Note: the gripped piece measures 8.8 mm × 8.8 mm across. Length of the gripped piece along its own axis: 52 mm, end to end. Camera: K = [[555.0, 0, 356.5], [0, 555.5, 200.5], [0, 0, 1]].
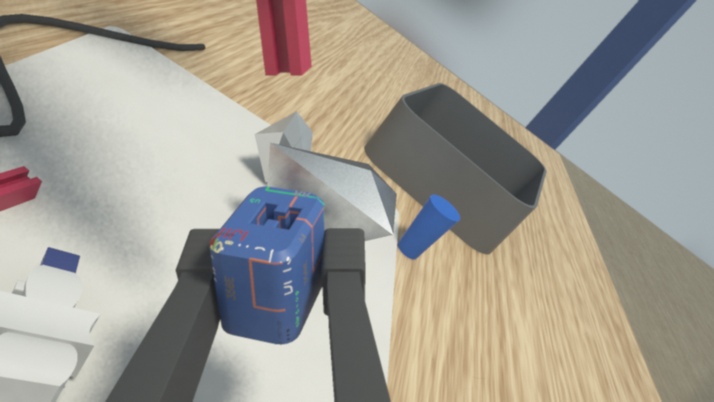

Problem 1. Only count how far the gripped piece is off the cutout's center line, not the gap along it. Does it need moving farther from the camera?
No.
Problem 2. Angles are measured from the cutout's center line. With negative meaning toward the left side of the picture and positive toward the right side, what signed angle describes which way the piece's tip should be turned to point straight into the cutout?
-3.5°
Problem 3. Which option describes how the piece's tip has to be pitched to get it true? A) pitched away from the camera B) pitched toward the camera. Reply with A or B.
A
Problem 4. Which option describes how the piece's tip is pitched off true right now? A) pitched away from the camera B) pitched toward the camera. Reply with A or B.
B
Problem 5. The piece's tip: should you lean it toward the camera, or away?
away
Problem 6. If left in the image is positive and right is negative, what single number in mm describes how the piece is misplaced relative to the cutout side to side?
-4.6 mm
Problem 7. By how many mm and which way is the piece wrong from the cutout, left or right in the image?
4.6 mm right
